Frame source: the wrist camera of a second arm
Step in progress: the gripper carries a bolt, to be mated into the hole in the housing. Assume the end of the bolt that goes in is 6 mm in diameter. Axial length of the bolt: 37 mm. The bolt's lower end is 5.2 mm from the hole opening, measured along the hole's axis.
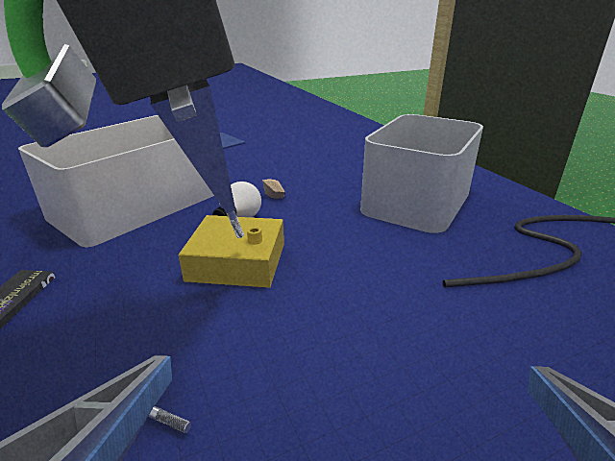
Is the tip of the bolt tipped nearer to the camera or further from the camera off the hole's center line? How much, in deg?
13° further
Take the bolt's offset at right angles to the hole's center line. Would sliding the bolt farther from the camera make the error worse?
No
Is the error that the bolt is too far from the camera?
No
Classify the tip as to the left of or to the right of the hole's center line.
left
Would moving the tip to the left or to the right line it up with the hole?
right
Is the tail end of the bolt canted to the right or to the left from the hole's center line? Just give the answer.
left
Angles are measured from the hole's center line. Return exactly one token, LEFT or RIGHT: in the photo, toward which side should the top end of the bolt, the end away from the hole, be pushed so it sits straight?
RIGHT
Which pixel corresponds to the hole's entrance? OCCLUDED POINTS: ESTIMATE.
(254, 229)
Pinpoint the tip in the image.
(240, 235)
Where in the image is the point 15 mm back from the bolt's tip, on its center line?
(234, 221)
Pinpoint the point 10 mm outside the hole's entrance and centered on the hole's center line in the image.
(253, 218)
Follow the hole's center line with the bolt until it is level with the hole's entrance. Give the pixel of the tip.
(240, 241)
